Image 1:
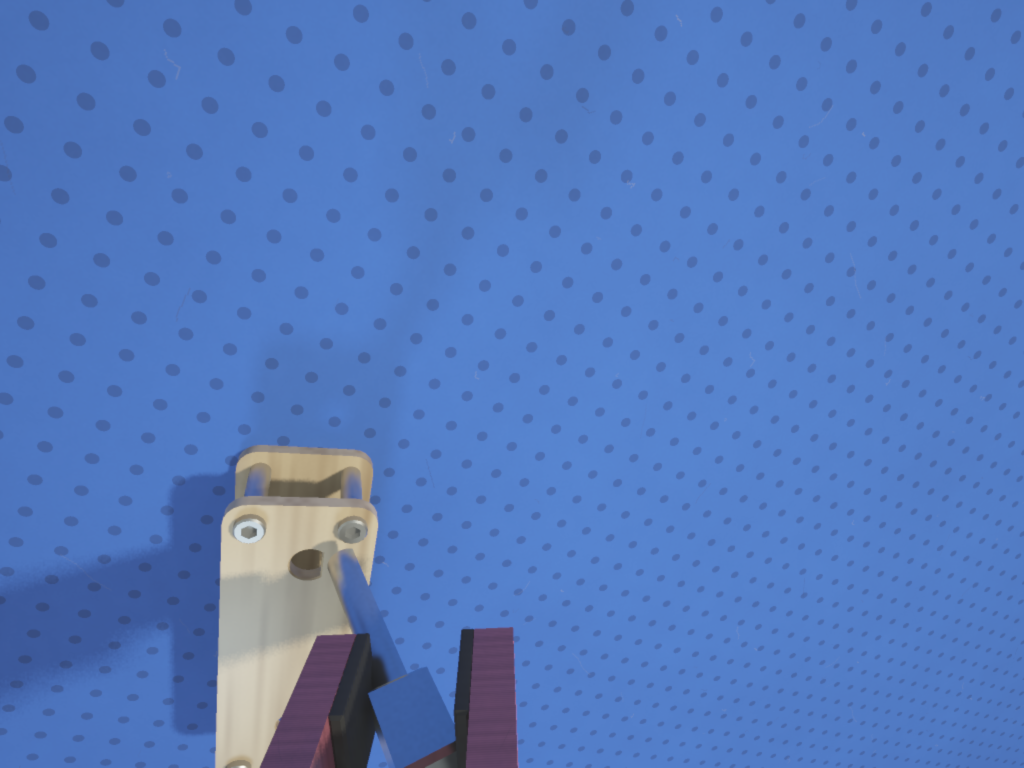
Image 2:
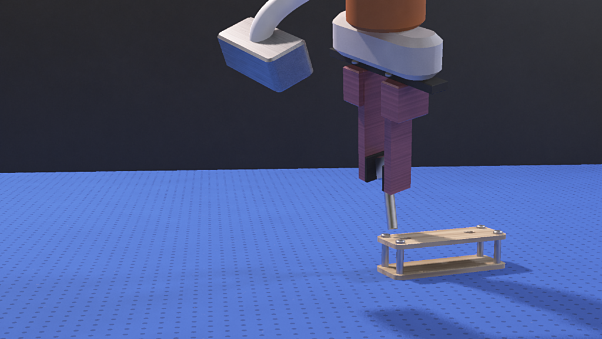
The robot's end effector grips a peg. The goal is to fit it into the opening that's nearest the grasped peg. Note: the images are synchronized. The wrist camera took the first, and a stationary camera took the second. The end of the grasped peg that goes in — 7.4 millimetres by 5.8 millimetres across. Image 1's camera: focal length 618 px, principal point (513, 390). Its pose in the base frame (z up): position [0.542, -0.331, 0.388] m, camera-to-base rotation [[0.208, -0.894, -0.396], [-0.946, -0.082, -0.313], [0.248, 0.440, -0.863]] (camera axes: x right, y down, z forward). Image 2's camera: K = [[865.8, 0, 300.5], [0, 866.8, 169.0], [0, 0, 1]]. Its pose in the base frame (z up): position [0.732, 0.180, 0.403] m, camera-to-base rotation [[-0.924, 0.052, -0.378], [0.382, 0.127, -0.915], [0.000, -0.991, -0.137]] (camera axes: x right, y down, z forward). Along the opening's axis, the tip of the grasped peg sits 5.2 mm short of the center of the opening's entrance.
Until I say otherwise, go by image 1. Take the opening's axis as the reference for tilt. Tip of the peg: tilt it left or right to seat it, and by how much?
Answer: Right by 15°
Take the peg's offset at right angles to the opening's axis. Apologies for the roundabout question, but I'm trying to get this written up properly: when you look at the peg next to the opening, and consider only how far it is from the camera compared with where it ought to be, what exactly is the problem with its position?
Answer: It's too close to the camera
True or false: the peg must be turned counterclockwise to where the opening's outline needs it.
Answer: False
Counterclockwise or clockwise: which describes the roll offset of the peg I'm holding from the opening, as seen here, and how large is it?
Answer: Counterclockwise, 14°.
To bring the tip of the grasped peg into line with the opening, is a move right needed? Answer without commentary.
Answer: No
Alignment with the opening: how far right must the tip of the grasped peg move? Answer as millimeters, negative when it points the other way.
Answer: -7.4
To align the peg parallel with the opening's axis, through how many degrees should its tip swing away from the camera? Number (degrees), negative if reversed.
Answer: 1
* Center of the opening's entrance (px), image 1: (309, 564)
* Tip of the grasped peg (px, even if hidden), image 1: (344, 560)
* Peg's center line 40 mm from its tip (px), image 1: (408, 717)
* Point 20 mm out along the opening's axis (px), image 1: (305, 634)
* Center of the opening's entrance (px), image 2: (404, 238)
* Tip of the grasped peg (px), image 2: (392, 229)
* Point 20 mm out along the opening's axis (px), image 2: (405, 209)
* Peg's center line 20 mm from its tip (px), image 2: (389, 200)
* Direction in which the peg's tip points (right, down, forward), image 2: [0.09, 0.99, -0.10]
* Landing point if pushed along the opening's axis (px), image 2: (392, 236)
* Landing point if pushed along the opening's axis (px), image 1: (343, 545)
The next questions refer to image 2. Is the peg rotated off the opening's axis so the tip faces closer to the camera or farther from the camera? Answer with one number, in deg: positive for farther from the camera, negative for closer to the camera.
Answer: -13
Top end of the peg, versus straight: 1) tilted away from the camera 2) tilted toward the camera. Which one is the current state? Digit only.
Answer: 1
